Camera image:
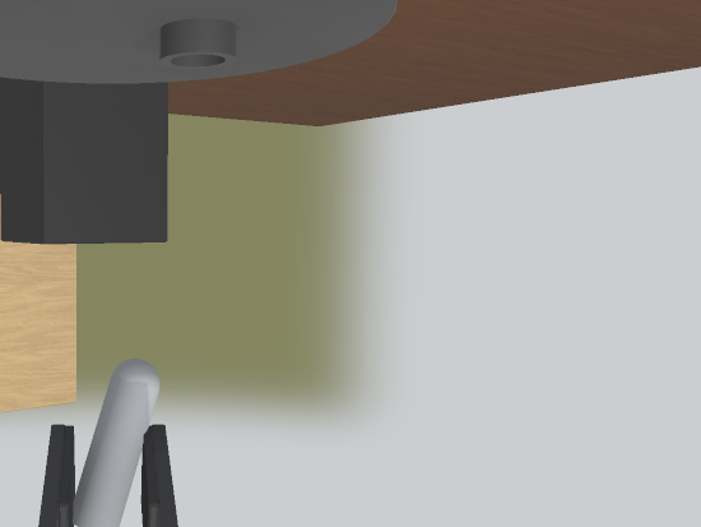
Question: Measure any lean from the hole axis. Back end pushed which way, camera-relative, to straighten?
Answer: Away from the camera.

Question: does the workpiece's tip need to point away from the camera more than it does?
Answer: no

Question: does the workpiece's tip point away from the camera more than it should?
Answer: yes

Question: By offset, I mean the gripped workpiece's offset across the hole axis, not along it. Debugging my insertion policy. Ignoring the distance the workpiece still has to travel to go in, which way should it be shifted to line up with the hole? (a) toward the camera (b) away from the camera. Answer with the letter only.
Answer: a

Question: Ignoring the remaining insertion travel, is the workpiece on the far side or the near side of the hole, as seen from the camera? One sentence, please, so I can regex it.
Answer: It is on the far side.

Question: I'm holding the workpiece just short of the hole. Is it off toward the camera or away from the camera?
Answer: It's off away from the camera.

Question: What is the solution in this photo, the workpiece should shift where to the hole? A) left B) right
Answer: B

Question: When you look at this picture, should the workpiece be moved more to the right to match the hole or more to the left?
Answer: right

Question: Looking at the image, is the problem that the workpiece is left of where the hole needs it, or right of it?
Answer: It's left of it.

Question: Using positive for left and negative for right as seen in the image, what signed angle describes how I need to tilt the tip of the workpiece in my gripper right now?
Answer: 16°
